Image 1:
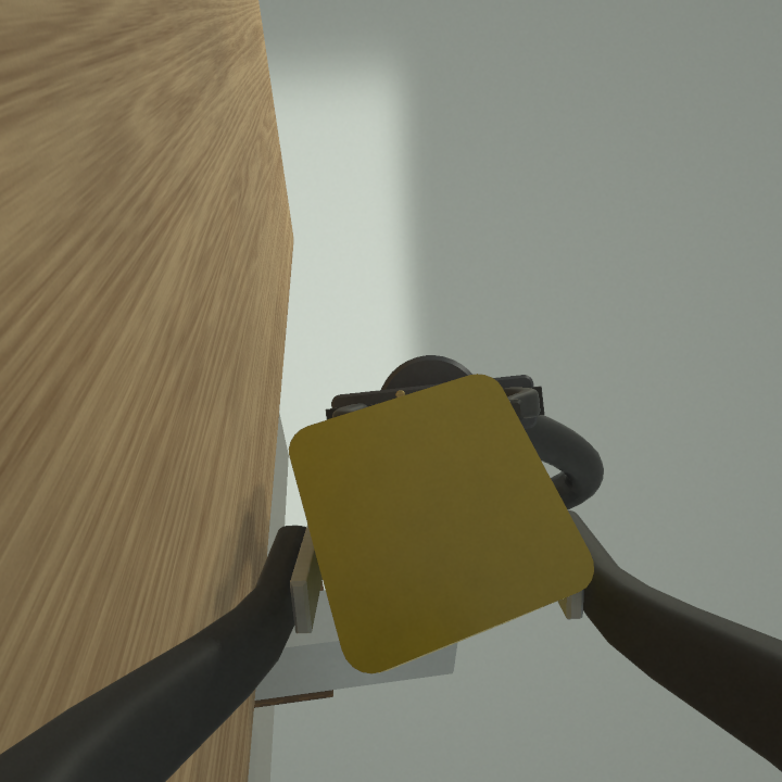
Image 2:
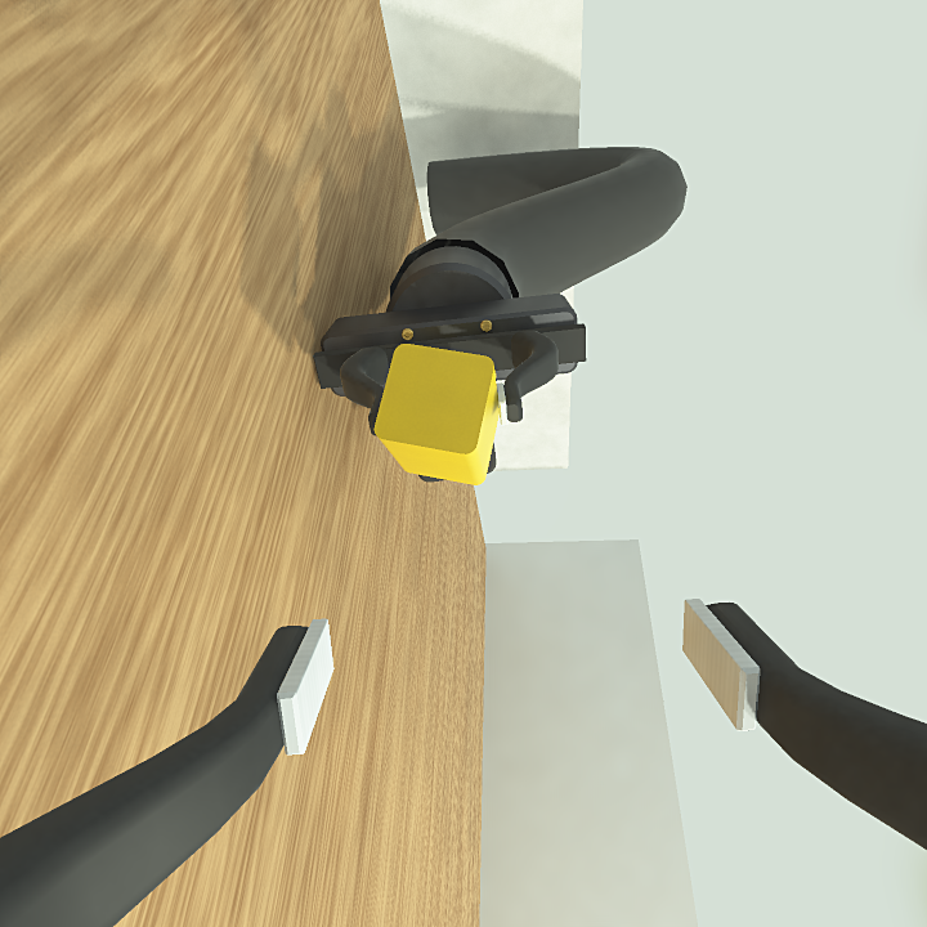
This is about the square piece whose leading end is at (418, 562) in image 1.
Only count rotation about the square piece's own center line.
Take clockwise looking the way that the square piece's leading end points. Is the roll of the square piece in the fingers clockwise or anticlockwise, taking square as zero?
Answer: anticlockwise
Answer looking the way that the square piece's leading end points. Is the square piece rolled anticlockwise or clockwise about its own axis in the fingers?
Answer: anticlockwise
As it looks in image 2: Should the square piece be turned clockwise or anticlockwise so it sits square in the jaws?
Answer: anticlockwise
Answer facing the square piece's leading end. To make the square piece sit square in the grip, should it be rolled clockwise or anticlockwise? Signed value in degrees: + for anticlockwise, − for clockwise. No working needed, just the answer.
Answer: 17
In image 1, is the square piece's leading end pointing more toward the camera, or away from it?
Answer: away
